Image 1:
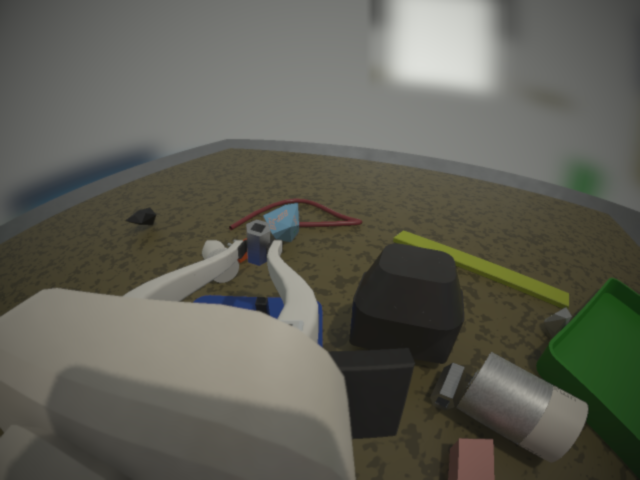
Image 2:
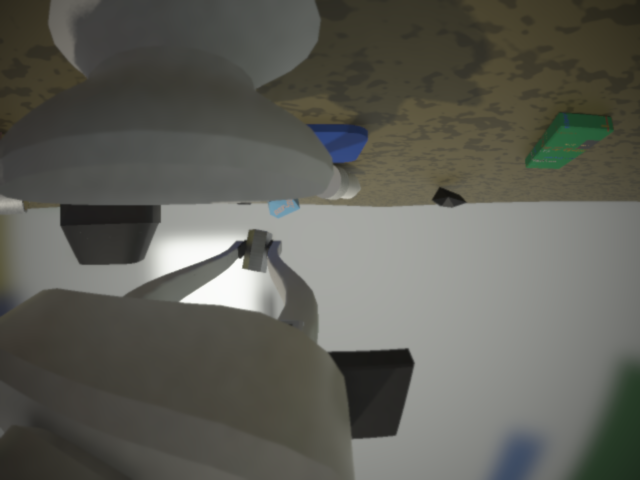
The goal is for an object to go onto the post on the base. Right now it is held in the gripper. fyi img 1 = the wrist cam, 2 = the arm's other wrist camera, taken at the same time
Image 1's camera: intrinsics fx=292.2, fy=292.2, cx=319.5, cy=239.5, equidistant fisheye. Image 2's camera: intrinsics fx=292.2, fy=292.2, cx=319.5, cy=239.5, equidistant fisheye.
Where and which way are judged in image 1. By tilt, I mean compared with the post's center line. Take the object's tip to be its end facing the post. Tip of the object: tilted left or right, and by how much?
Left by 5°

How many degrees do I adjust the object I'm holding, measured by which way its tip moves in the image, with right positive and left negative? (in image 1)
5°

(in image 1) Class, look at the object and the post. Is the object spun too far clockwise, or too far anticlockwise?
clockwise

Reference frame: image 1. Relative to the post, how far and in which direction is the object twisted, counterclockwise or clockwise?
It's twisted 13° clockwise.

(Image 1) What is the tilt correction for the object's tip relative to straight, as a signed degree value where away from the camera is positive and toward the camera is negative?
-15°

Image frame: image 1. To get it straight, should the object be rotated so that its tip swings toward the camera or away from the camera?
Toward the camera

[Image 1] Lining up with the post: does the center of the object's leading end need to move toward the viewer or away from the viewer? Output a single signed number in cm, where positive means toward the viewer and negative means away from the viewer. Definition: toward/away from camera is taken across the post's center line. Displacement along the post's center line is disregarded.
2.19

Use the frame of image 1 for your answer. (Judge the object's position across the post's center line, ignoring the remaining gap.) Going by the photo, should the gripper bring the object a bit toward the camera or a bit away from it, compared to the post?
A bit toward the camera, 21.9 mm.
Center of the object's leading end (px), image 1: [257, 257]
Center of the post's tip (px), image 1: [261, 300]
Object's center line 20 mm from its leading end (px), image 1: [258, 231]
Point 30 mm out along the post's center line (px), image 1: [254, 253]
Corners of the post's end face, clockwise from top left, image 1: [257, 296], [266, 297], [265, 303], [255, 303]
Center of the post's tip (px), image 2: [244, 204]
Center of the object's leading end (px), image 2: [260, 231]
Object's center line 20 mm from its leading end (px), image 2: [254, 266]
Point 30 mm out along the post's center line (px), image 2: [244, 264]
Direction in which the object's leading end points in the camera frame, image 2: [0.15, -0.98, 0.16]
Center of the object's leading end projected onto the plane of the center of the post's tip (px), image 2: [260, 206]
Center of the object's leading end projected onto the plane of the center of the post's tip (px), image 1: [260, 277]

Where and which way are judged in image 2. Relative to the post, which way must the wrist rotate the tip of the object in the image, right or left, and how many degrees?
Left, 11 degrees

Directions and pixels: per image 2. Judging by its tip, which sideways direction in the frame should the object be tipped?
Left
